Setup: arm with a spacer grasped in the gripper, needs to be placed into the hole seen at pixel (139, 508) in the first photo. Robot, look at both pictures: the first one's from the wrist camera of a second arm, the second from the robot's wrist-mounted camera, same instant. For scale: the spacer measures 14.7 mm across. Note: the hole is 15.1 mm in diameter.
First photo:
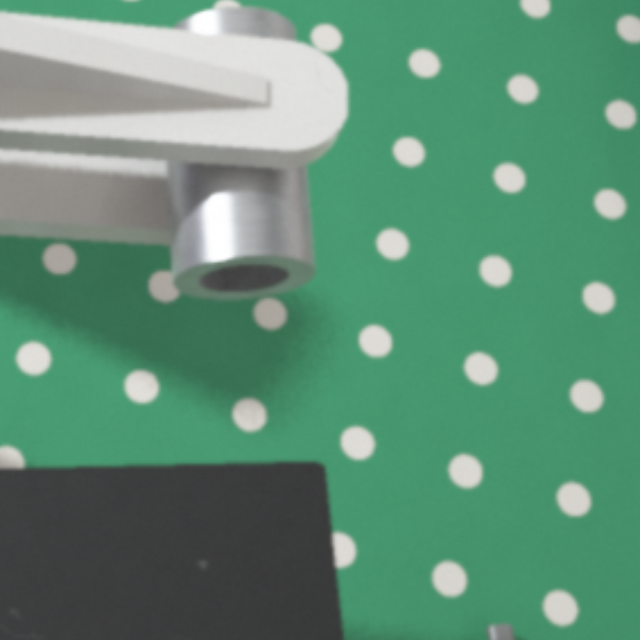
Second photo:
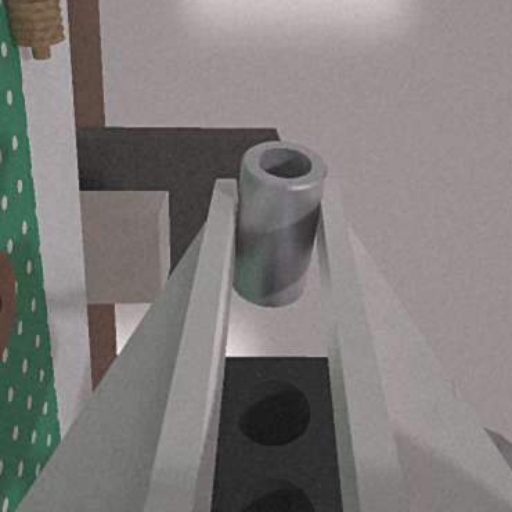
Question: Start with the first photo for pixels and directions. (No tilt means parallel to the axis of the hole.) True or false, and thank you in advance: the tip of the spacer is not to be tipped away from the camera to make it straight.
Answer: True

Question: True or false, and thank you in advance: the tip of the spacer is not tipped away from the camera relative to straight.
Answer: False

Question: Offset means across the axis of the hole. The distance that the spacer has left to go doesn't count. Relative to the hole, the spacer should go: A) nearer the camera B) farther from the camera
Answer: A

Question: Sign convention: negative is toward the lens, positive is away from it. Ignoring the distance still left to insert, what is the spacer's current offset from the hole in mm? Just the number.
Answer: 3

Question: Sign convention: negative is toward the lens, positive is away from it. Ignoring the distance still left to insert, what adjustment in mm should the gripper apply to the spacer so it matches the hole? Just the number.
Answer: -3

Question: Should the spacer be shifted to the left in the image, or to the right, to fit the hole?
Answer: It should be shifted to the left.

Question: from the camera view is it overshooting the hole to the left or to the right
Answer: to the right

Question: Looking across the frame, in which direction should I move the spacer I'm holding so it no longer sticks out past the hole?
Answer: To the left.
